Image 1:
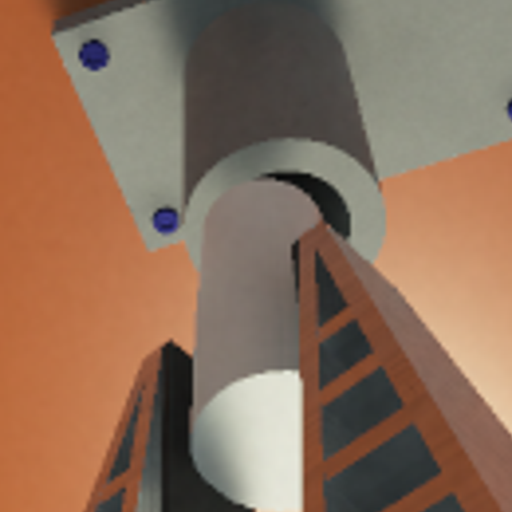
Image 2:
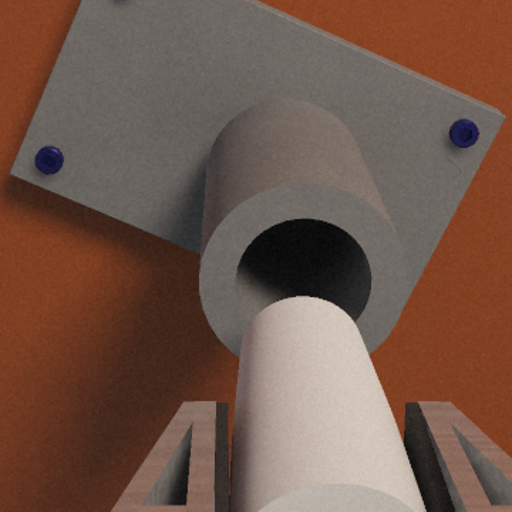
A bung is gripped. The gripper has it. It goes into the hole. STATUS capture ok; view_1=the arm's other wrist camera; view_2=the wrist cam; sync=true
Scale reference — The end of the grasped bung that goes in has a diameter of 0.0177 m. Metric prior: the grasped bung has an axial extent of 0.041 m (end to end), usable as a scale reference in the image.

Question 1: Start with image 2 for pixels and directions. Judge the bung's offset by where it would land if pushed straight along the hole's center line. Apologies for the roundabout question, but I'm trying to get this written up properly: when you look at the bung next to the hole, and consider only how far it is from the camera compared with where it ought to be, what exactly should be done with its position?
Move it closer to the camera

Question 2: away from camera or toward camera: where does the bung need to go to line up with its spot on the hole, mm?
toward camera, 5.7 mm

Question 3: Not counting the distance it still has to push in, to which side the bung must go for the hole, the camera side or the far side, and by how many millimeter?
To the camera side, 5.7 mm.

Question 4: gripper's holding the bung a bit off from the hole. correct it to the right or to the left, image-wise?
to the right

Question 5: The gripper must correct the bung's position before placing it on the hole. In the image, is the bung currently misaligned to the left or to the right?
To the left
